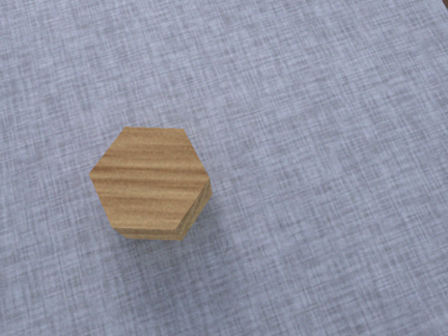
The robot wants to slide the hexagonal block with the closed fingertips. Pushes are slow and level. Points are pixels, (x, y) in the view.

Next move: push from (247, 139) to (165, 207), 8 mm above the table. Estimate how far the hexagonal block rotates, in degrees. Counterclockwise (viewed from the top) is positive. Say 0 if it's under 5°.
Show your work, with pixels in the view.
In the view, it goes mostly left.
The center of mass is at (154, 184). Projected to the push's height, it's at (156, 188).
The push's line passes below the center of mass.
Pushing left, below the center of mass, turns it clockwise.
Answer: -33
